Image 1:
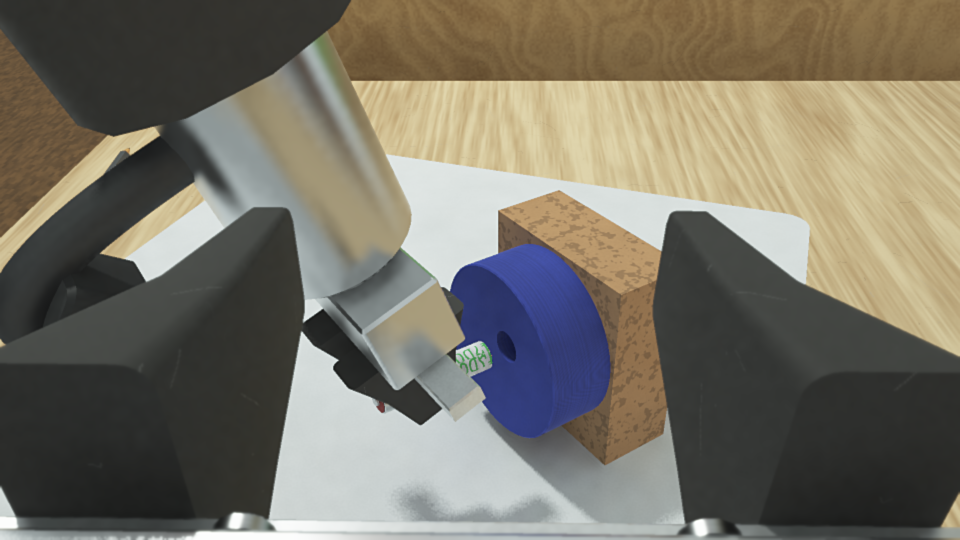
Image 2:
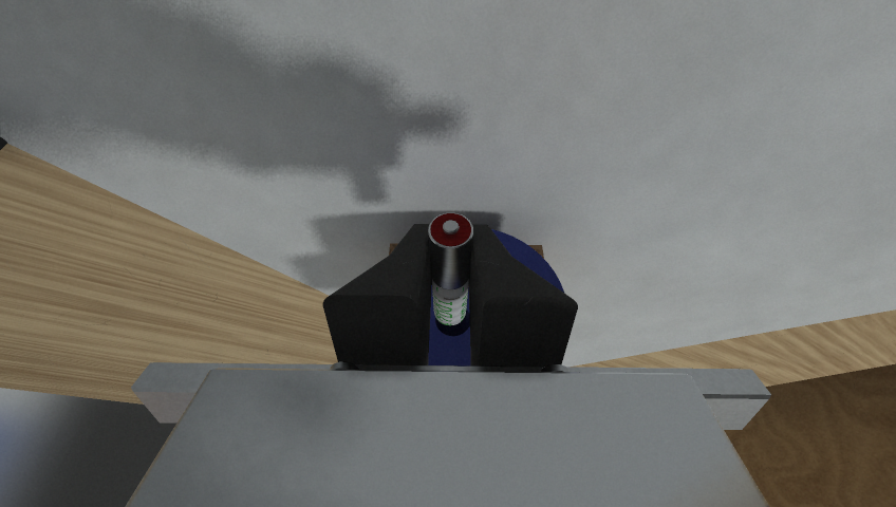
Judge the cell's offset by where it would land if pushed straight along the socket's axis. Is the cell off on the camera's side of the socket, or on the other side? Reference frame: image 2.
the camera's side
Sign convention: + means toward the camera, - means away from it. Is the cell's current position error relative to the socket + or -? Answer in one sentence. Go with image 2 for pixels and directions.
The error is +.
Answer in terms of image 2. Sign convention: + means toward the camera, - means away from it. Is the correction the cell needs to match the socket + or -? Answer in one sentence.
The correction is -.
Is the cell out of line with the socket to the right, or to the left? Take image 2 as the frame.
left
